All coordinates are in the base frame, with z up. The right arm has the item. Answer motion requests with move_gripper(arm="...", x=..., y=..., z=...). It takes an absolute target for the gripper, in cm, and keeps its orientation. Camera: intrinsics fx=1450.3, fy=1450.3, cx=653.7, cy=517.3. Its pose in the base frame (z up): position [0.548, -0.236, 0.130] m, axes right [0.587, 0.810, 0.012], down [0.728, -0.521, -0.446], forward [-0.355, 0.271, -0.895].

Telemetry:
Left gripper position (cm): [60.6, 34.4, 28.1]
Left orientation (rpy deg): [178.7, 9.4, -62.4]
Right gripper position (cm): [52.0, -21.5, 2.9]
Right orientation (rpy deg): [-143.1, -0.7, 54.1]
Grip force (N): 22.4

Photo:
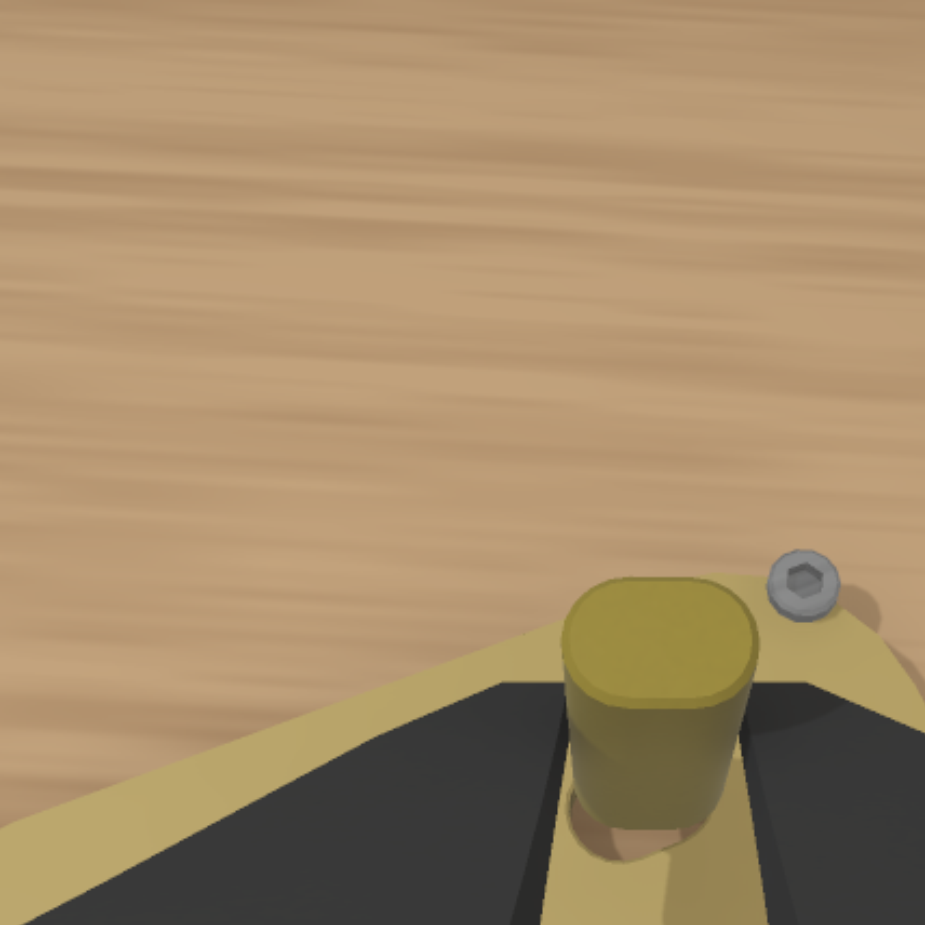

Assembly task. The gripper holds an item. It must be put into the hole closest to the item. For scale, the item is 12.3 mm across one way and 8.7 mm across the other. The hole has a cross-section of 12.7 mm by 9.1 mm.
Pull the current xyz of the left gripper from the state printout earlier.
[60.6, 34.4, 28.1]
